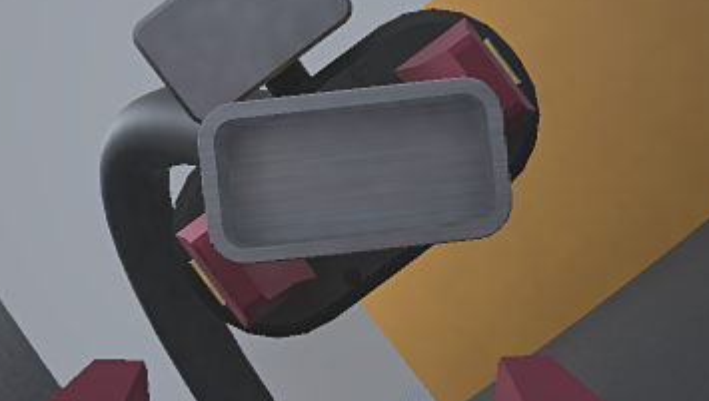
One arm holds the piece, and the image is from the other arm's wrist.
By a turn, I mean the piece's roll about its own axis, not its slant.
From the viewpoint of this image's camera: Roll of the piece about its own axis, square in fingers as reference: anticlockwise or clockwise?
clockwise
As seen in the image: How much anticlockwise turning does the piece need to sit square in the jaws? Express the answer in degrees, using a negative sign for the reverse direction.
31
